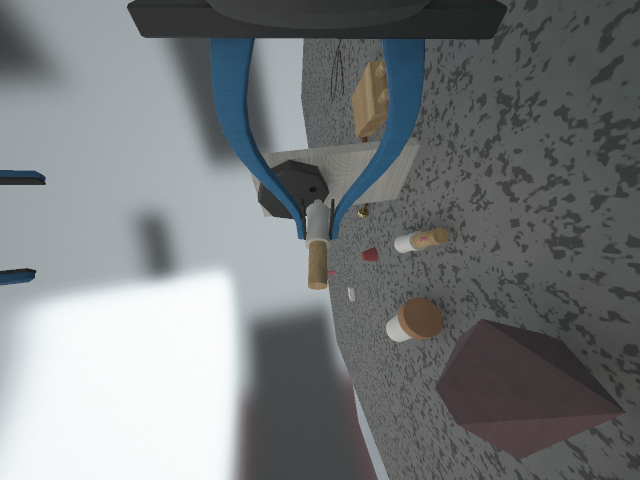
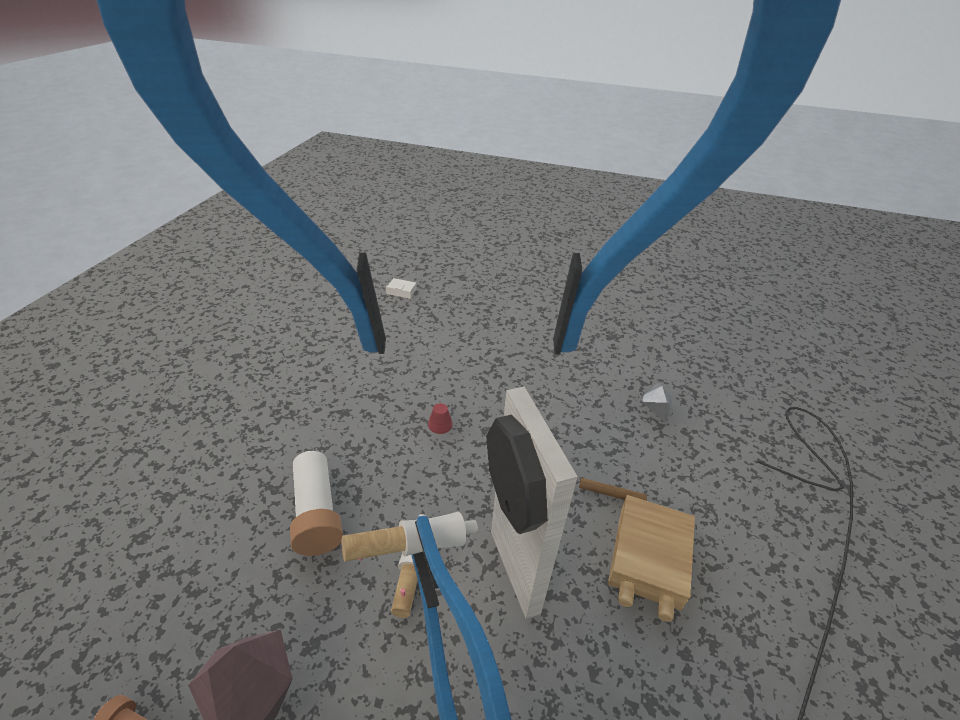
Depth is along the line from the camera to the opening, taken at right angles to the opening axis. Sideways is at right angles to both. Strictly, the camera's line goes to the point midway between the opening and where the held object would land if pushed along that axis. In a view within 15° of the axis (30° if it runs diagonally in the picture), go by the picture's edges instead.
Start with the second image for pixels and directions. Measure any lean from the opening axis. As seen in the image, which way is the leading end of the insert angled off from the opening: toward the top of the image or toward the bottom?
bottom

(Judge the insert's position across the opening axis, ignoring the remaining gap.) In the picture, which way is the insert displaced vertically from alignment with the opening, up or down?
Down

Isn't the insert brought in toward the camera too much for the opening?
Yes

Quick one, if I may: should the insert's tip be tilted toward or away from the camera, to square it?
Toward
